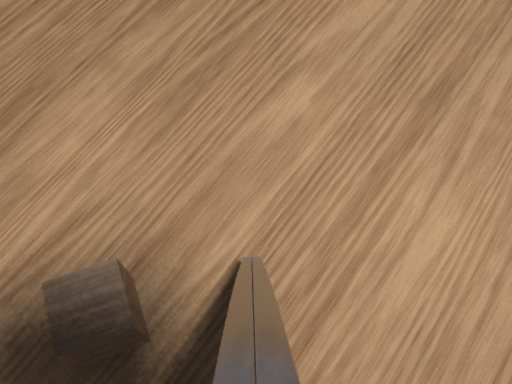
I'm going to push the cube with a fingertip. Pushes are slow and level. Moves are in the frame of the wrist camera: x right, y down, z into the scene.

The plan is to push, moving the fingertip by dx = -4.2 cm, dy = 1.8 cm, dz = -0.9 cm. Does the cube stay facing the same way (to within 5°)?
No

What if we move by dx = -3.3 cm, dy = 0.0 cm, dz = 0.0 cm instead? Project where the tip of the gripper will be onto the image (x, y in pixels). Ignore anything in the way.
(149, 263)
